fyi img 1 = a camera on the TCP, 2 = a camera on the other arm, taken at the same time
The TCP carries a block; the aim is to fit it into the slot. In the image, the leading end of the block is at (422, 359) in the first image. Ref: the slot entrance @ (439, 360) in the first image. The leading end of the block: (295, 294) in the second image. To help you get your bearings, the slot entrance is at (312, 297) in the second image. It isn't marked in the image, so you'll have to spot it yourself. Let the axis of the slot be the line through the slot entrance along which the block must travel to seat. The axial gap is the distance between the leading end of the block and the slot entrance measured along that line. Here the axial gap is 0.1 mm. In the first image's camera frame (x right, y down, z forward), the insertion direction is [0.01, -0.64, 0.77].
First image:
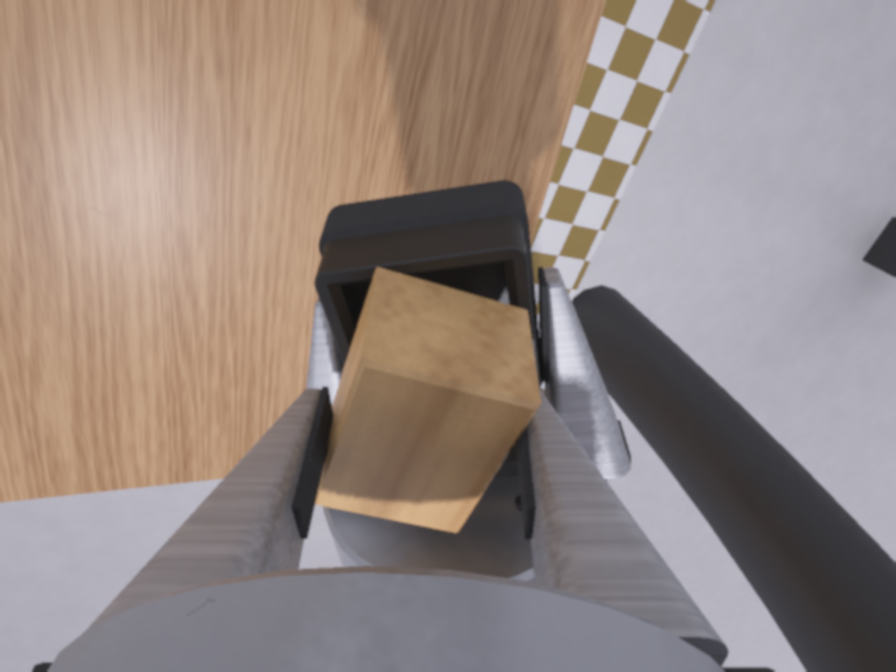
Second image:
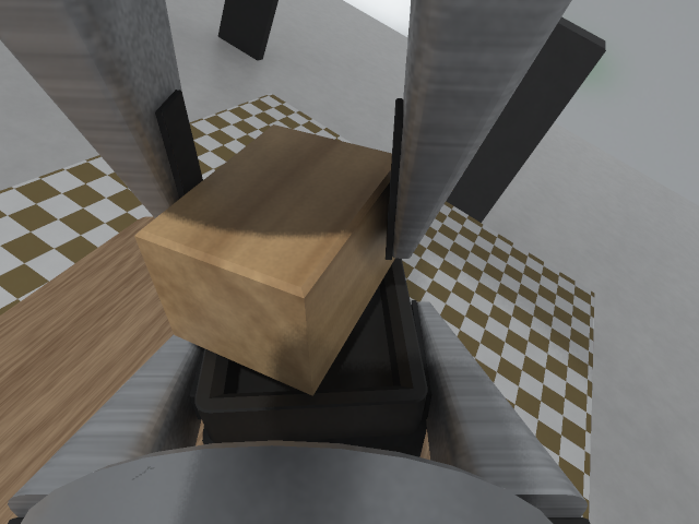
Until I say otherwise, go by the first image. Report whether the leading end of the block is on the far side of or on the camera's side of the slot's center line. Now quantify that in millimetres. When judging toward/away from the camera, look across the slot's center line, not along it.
0 mm
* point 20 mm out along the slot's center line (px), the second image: (307, 228)
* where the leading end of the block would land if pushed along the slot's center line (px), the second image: (295, 294)
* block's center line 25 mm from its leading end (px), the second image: (286, 204)
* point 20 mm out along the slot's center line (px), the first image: (437, 427)
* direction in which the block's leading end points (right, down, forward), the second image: [0.00, 0.73, 0.69]
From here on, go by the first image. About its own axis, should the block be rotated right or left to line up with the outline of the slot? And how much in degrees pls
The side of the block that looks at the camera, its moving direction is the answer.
left, 29 degrees
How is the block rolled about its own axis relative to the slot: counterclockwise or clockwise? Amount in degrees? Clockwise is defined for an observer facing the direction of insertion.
clockwise, 29 degrees
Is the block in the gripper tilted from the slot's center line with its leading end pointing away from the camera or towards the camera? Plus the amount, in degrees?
0 degrees
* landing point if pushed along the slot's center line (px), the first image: (422, 359)
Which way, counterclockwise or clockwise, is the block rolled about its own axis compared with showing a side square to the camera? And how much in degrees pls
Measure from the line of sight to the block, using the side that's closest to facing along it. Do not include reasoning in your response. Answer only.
clockwise, 15 degrees
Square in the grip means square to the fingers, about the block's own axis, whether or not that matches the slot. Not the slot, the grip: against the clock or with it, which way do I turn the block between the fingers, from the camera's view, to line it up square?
against
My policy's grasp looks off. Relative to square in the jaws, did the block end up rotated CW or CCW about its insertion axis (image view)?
CW
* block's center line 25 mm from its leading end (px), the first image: (417, 446)
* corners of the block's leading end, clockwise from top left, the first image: (380, 269), (520, 309), (455, 431), (336, 403)
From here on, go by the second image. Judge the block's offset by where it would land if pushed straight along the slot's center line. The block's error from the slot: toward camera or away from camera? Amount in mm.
Away from camera, 1 mm.
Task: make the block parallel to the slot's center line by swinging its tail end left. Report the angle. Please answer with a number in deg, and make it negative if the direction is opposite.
0
